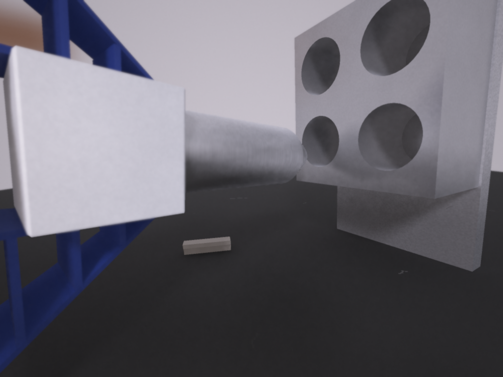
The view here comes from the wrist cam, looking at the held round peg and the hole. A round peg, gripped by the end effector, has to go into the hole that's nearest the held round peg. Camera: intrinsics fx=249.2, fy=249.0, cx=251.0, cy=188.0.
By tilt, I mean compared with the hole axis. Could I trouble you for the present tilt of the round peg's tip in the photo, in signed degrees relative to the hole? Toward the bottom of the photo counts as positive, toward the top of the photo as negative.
+4°
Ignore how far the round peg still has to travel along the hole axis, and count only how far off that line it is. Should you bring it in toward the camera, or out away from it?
In toward the camera
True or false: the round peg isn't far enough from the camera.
False
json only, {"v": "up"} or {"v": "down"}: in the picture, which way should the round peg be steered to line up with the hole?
{"v": "up"}
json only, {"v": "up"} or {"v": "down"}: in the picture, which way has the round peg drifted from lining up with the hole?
{"v": "down"}
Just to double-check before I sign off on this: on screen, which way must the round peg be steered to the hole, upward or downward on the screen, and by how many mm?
Upward, 7.7 mm
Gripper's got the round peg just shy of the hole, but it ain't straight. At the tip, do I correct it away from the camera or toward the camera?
Toward
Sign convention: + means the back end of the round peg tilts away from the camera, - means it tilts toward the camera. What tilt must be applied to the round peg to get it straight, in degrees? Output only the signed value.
+16
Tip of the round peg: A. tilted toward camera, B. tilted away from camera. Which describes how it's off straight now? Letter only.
B
